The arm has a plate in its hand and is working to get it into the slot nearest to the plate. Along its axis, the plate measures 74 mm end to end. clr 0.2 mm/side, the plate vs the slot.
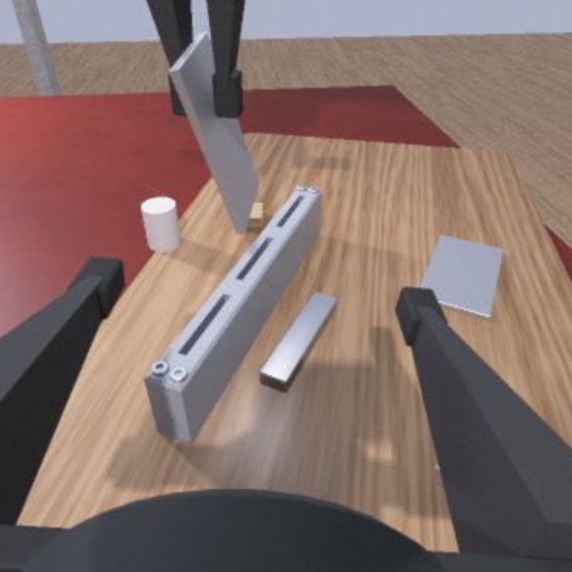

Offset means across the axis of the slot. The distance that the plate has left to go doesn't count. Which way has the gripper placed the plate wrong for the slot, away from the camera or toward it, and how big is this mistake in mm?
Toward the camera, 5 mm.

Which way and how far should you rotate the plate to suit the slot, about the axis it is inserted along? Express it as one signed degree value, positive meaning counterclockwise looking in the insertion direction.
-13°

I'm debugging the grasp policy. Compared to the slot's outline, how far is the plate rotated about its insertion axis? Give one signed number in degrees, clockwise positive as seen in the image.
-13°

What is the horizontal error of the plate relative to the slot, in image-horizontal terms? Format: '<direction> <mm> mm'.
left 2 mm

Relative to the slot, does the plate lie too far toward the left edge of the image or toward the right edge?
It lies too far toward the left edge.

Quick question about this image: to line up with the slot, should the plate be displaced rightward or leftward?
It should be displaced rightward.

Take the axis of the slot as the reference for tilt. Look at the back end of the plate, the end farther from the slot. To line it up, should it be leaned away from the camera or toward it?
Away

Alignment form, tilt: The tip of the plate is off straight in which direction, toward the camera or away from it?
The tip is off straight by 4° away from the camera.

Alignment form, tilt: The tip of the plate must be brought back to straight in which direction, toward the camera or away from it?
The tip must be brought back 4° toward the camera.

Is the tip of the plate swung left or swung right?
It's swung right.
